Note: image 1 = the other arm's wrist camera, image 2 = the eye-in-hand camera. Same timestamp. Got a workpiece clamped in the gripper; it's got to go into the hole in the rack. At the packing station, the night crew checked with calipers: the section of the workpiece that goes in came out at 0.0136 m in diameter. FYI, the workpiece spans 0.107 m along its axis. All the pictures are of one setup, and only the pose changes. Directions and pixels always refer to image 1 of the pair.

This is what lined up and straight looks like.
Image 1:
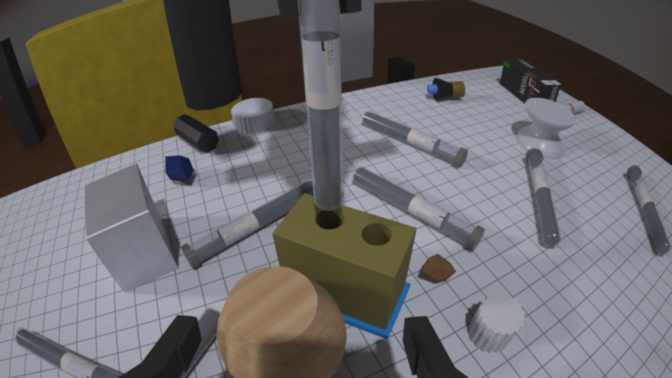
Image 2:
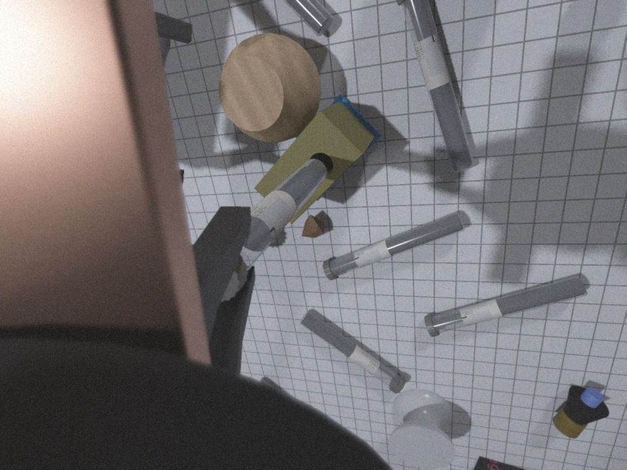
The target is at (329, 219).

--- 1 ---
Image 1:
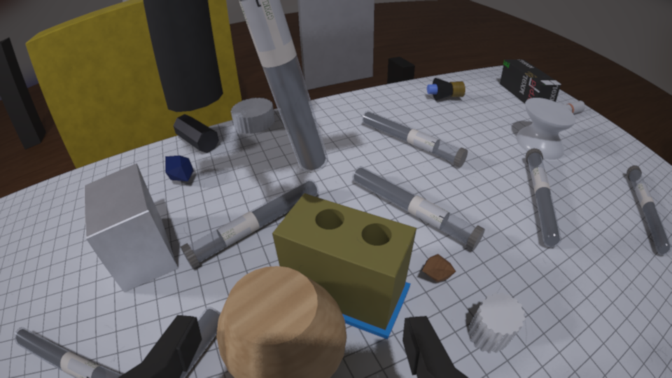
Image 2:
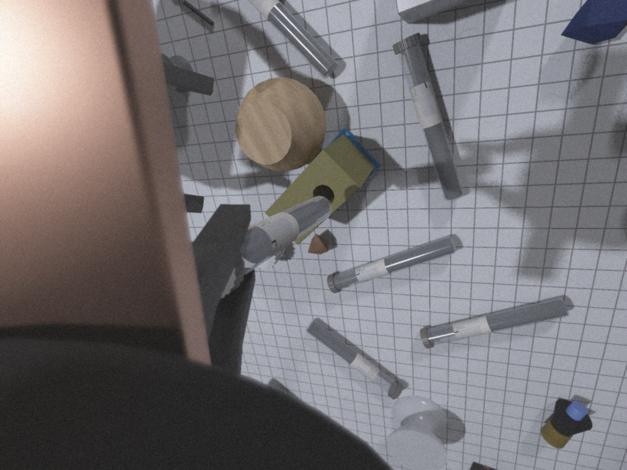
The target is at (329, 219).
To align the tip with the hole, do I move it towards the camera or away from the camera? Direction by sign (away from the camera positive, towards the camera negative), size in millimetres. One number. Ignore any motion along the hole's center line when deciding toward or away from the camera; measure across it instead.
-6.4

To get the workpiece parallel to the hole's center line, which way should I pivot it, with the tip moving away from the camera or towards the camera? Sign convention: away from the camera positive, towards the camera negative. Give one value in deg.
-2

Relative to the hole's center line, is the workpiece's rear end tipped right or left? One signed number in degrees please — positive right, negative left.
-11

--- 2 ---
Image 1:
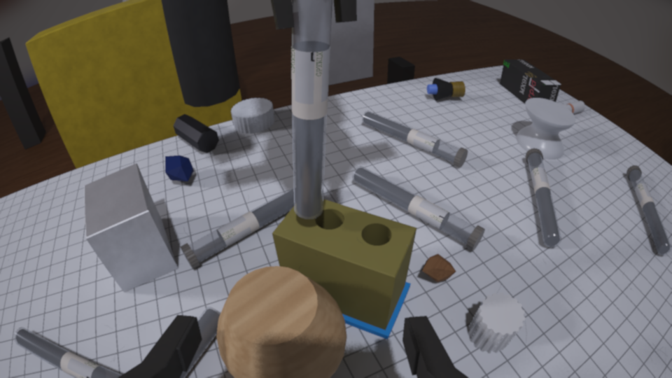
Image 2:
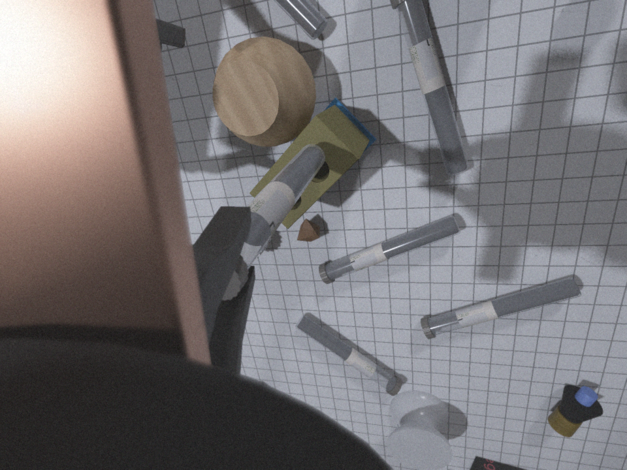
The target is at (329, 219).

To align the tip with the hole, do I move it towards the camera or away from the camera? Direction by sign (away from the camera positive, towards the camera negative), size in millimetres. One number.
1.8

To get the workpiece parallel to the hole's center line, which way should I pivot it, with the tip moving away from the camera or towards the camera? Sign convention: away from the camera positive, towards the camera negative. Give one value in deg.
0

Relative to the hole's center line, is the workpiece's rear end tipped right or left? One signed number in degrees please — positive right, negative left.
4
